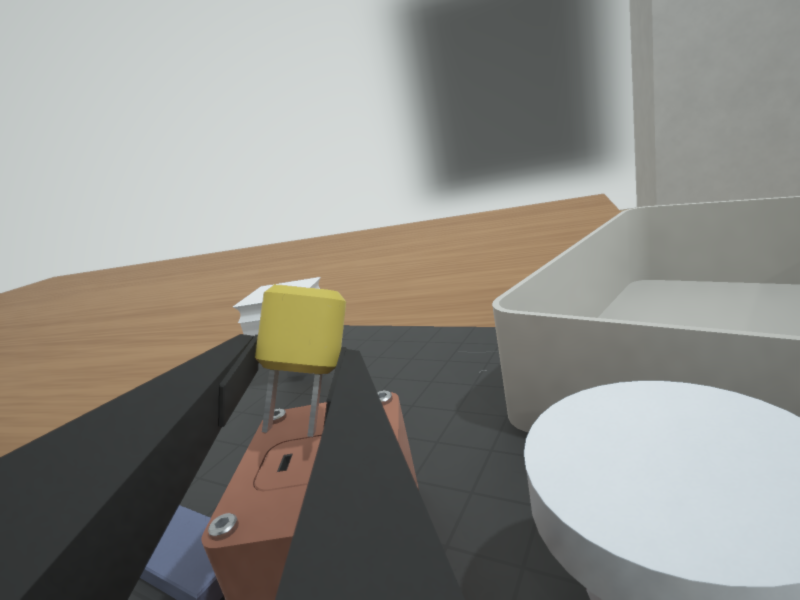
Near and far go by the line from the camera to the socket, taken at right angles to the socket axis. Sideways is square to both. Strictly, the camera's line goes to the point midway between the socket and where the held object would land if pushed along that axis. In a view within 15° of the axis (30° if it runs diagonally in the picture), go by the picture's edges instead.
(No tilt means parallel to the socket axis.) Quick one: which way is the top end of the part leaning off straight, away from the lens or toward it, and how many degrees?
Away from the lens, 15.2°
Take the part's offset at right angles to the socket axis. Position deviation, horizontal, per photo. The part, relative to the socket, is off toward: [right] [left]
Left
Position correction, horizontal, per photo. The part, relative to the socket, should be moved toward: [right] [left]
Right
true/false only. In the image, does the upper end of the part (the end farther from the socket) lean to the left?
false
